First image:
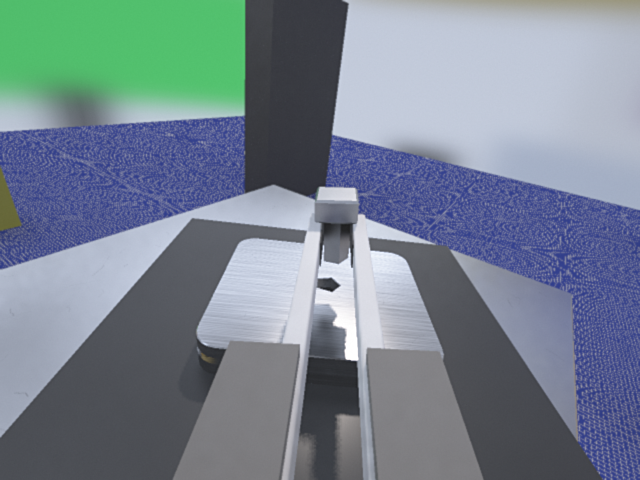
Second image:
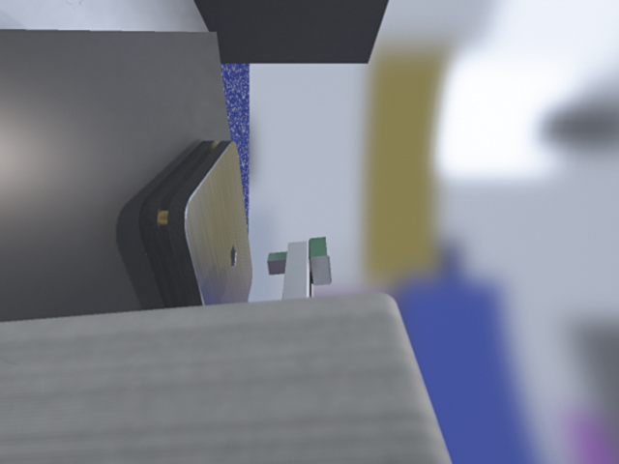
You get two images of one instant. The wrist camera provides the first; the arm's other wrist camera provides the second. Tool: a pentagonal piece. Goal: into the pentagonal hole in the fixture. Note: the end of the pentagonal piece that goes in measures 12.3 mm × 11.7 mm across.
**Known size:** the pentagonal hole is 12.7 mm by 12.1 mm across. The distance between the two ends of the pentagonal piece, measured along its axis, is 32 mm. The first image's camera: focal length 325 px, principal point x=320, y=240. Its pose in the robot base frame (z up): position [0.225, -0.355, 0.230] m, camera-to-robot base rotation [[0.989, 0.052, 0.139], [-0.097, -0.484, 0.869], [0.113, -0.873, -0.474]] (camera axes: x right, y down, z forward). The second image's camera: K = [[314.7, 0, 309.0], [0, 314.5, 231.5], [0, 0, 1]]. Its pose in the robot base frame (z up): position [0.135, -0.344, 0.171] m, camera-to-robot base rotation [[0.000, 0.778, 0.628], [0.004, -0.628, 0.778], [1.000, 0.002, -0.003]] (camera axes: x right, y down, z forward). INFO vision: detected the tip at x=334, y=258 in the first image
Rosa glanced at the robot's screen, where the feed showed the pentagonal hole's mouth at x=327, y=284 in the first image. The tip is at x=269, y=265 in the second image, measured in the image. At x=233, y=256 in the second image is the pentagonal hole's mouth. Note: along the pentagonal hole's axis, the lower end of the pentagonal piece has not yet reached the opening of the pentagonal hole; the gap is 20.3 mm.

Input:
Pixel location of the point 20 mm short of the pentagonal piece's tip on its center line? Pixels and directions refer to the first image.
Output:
x=336, y=219
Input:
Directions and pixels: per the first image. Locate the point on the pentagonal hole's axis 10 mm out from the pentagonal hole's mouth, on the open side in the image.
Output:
x=330, y=268
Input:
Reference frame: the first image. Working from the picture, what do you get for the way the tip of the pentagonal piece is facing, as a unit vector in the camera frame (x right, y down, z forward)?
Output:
[-0.01, 0.88, 0.47]
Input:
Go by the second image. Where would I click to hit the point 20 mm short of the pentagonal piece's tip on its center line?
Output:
x=306, y=261
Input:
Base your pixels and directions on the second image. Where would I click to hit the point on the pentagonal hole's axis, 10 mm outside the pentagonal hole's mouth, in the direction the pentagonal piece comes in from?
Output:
x=251, y=256
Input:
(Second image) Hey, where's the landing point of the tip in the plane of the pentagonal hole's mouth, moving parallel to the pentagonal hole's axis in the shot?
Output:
x=231, y=265
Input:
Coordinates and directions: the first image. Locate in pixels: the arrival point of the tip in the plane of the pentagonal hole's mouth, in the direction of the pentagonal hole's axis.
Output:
x=329, y=291
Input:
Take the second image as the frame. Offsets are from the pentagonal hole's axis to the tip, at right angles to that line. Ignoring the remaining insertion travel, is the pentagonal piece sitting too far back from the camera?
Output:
No.
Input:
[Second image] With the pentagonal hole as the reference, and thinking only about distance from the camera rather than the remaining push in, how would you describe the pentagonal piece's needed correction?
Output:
Further from the camera
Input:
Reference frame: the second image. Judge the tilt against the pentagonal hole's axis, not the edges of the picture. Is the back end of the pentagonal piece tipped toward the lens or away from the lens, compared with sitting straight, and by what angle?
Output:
Toward the lens, 3.4°
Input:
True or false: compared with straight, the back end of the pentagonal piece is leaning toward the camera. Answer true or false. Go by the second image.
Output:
true
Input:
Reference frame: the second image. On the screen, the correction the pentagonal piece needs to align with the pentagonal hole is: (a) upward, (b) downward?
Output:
(a) upward
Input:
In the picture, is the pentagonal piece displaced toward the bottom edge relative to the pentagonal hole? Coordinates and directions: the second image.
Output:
Yes
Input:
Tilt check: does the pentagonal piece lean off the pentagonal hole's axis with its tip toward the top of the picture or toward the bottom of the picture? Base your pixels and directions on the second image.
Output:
Down
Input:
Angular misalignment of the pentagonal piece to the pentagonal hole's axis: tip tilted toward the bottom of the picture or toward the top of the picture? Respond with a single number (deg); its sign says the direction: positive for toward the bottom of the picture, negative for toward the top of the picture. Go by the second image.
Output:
5.1
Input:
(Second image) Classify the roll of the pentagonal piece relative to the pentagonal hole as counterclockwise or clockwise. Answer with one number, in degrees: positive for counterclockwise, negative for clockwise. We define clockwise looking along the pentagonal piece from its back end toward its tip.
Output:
-2.5
